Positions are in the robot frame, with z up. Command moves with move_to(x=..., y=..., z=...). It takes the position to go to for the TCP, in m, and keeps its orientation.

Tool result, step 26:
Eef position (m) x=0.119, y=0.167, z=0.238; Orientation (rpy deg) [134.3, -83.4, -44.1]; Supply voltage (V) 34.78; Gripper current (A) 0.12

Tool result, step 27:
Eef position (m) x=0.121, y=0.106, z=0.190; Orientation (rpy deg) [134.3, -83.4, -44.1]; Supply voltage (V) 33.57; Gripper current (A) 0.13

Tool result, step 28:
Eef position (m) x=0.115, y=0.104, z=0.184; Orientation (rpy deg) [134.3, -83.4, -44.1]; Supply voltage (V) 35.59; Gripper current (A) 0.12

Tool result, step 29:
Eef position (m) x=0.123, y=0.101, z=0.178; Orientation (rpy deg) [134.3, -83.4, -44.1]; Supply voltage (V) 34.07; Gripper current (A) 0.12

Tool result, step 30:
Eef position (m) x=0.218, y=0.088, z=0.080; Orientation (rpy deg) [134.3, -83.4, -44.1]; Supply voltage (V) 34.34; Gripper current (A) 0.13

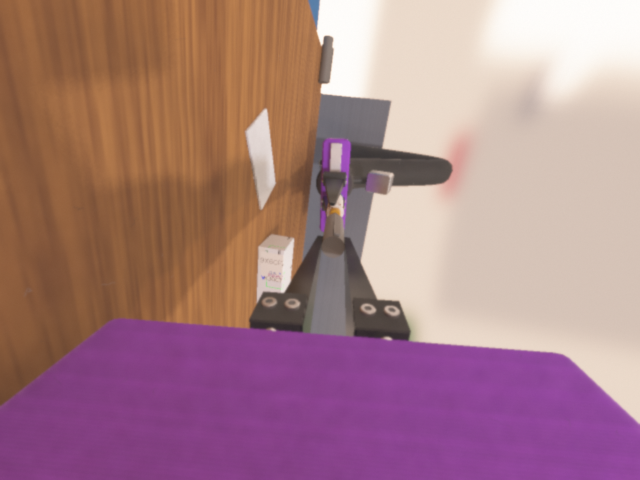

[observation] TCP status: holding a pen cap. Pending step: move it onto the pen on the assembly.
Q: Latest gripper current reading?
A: 0.13 A

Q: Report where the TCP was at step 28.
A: x=0.115, y=0.104, z=0.184

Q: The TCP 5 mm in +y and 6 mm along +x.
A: move_to(x=0.224, y=0.093, z=0.080)
